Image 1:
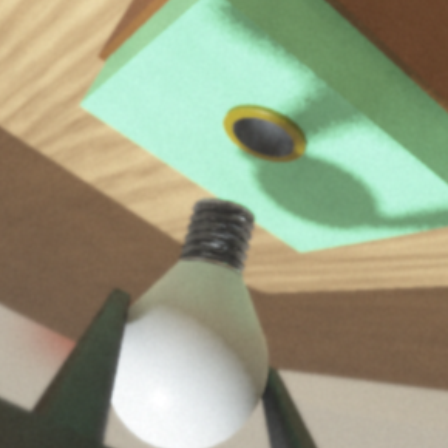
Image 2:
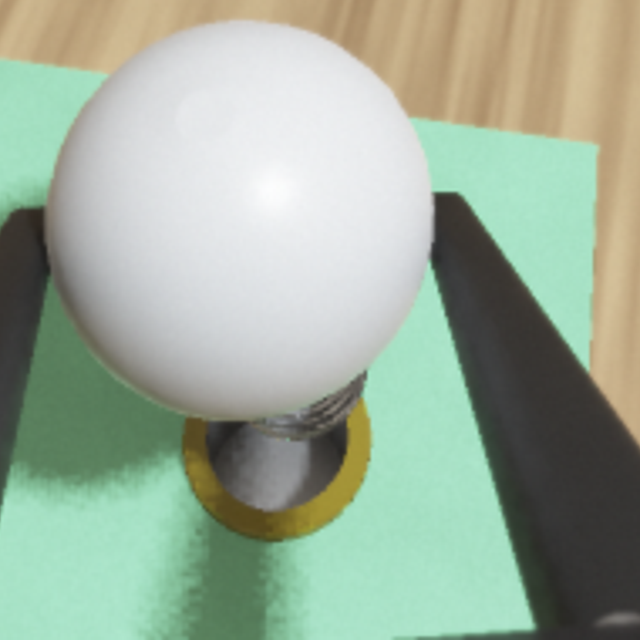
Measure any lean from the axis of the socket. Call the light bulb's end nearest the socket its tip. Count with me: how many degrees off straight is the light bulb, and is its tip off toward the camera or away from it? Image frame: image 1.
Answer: 2 degrees, toward the camera.
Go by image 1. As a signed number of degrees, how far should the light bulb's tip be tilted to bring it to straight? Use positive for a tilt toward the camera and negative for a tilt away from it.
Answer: -2°
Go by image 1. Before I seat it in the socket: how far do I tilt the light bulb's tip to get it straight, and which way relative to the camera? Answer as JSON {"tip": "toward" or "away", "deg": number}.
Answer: {"tip": "away", "deg": 2}
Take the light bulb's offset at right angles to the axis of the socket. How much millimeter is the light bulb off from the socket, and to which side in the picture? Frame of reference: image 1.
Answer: 1.9 mm to the left
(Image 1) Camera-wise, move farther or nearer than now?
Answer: Farther
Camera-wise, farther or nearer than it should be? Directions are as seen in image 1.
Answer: Nearer
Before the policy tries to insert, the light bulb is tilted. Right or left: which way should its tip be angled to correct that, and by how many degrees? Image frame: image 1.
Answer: Right, 9 degrees
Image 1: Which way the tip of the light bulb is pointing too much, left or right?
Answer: It points too much to the left.
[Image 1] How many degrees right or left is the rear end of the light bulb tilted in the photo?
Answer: 9° right.
